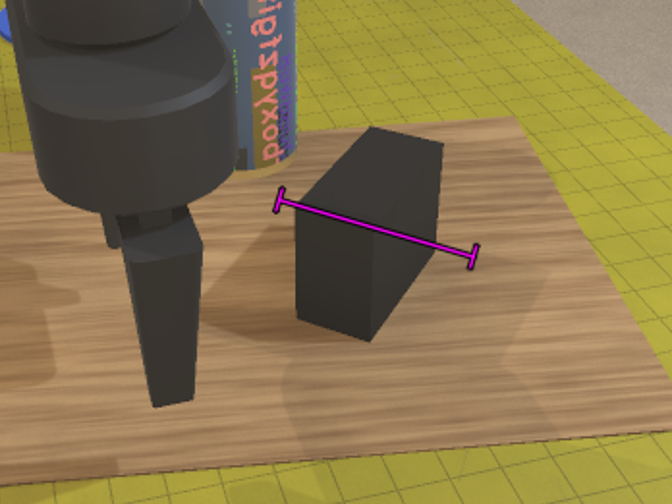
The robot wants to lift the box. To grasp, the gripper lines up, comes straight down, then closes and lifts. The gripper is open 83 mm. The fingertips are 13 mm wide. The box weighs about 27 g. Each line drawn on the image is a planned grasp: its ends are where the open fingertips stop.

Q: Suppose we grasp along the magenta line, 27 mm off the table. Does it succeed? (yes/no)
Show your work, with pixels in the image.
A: Open fingertips: (279, 199) and (473, 256)
Way in: clear.
The fingers overlap it by 25 mm from their tips.
Width at the pads: 31 mm
Once gripped, the pads press on it head-on.
Weight: about 27 g
Center of mass: (370, 230), 1 mm horizontally from the middle of where it's gripped
The pads can hold that.
Answer: yes
